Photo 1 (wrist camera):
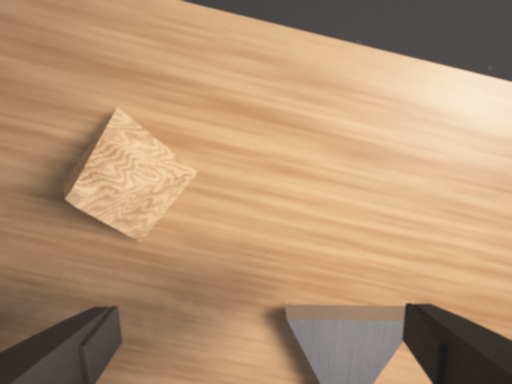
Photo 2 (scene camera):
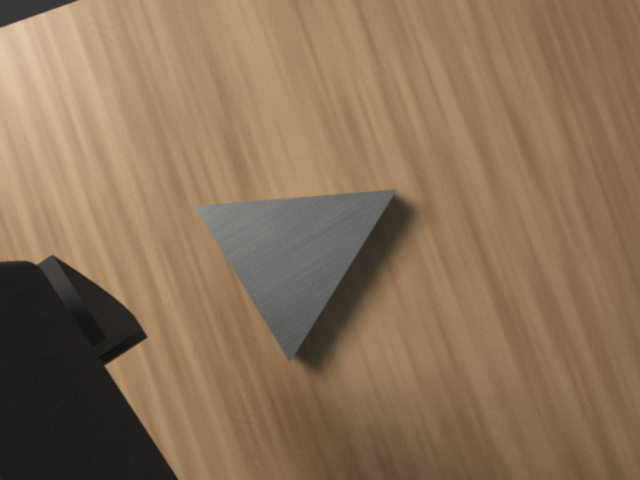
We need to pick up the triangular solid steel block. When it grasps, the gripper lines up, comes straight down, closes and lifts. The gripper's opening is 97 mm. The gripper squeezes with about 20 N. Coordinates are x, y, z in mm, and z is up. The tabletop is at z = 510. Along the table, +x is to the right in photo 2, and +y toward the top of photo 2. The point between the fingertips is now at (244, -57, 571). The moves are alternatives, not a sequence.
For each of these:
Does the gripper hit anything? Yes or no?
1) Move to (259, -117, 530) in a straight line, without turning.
No
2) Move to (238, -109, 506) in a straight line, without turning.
Yes
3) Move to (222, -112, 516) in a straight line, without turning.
Yes
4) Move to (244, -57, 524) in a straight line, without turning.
No
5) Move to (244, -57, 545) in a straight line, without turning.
No
